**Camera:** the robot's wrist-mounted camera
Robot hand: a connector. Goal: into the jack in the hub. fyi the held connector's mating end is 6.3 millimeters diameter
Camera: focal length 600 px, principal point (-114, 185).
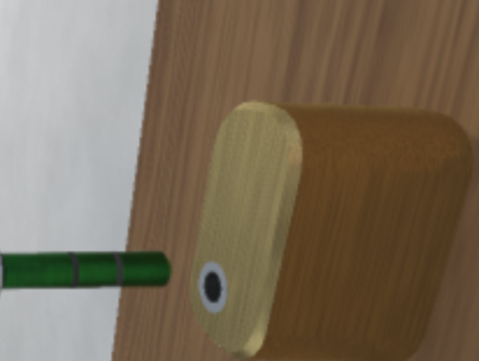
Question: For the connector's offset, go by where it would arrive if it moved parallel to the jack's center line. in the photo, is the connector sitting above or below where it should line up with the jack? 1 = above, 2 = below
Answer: 1

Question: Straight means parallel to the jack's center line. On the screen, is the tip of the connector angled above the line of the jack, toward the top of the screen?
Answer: Yes

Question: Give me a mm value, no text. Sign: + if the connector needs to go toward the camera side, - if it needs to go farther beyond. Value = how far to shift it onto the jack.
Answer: -25

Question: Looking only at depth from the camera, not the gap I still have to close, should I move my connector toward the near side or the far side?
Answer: Toward the far side.
